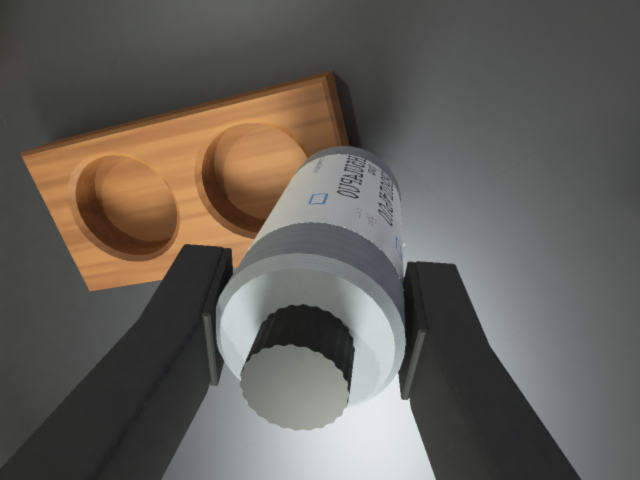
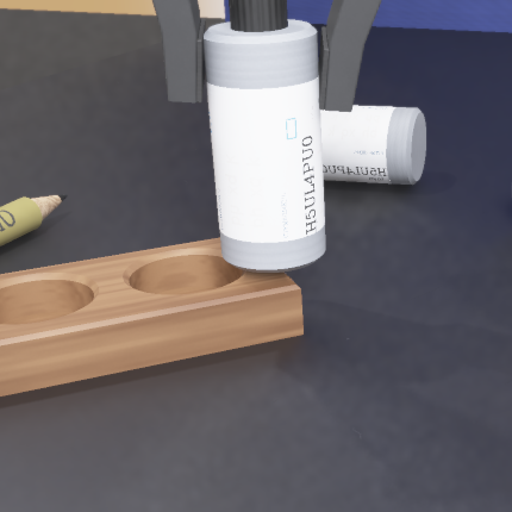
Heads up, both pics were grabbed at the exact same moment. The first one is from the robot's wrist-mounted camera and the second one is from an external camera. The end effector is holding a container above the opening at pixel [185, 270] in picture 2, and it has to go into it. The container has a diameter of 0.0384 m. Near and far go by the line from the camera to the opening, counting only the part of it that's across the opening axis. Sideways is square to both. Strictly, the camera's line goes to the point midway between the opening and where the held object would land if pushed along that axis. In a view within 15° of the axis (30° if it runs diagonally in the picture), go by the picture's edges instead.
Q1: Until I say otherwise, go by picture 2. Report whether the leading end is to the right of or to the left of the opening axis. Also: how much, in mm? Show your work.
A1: Leading end at (274, 255), opening at (185, 270)
Gap along the axis ≈ 4.2 mm
Pushed straight in, it lands at (274, 265)
Its miss has a component of 89.4 px to the right
Scale that way ≈ 2.71 px/mm
Offset = 89.4 / 2.71 = 33.0 mm
Answer: Right, 33.0 mm

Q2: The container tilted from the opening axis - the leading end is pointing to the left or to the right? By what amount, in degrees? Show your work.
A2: Leading end at (274, 255)
50 mm back along its center line: (265, 120)
If it were straight, that would be at (264, 120)
The difference has a component of 0.7 px to the right
At about 2.88 px/mm, that's 0.7 / 2.88 = 0.2 mm
Its rear end leans asin(0.2 / 50) = 0° that way
Answer: 0°

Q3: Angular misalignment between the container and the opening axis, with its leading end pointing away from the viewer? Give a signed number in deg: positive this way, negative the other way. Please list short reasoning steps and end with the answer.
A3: If it were straight, the container would be seen about 69° from end-on
It's seen about 69° from end-on
Its rear end leans 69 - 69 = 0°
Answer: 0
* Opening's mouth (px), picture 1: (255, 182)
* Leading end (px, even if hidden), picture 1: (344, 199)
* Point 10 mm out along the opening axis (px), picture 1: (247, 191)
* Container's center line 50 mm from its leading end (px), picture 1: (326, 268)
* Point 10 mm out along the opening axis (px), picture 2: (182, 244)
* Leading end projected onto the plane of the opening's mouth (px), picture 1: (346, 194)

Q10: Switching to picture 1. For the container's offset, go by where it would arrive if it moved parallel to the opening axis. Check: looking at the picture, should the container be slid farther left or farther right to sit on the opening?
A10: Farther left
